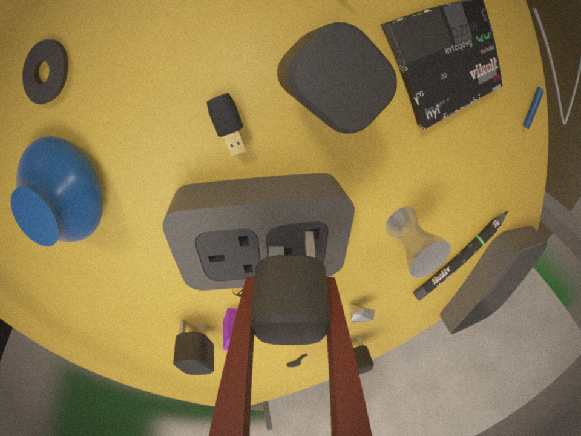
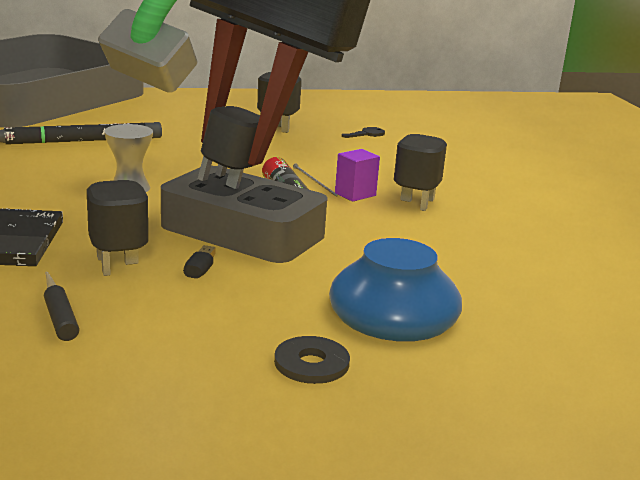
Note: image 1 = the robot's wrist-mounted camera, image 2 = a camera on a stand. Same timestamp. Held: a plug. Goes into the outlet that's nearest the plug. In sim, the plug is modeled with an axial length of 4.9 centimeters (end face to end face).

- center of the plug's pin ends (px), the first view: (290, 248)
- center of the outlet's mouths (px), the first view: (297, 250)
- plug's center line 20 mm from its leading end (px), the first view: (290, 279)
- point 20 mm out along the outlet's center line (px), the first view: (304, 276)
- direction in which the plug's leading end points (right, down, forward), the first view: [0.00, -0.70, 0.71]
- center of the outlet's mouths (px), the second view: (221, 183)
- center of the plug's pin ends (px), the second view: (222, 182)
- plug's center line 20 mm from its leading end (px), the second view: (230, 155)
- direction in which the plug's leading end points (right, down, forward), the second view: [-0.28, 0.89, 0.34]
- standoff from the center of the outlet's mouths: 4 mm
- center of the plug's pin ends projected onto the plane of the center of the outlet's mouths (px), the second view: (222, 187)
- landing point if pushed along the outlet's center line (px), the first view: (289, 244)
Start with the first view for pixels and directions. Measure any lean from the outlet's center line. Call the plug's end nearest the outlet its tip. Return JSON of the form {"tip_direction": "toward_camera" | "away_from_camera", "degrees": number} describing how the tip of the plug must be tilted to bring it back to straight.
{"tip_direction": "away_from_camera", "degrees": 7}
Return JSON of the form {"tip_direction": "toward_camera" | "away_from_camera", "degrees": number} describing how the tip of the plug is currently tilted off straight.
{"tip_direction": "toward_camera", "degrees": 7}
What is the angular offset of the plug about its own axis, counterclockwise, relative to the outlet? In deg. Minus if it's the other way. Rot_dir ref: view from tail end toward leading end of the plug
1
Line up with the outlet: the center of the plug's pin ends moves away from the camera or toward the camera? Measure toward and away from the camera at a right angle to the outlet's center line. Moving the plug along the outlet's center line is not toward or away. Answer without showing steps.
away
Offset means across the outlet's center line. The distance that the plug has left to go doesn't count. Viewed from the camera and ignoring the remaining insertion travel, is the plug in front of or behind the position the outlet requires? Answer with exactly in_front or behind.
in_front
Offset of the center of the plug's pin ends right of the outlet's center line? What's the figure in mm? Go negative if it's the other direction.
-3
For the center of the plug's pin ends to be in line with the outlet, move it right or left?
right
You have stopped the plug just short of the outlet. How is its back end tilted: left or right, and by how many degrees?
Left, 11°
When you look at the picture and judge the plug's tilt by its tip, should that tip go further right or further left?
The tip should go further left.
